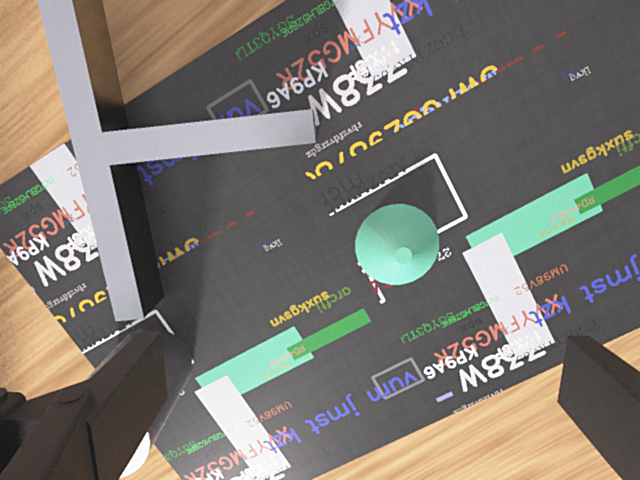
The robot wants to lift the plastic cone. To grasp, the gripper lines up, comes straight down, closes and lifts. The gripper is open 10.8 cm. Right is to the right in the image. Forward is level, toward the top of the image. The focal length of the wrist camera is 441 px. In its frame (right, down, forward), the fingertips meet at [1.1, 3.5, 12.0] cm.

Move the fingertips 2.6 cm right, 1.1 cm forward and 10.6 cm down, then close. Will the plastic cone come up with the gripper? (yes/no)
no

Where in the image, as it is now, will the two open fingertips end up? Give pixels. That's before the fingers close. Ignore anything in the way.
[290, 232] and [508, 233]
